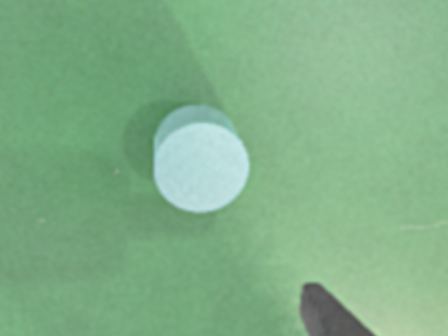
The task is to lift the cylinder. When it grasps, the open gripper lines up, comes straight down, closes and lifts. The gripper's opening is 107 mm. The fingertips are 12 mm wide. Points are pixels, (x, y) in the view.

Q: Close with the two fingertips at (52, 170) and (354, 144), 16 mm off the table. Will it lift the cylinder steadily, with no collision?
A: Yes
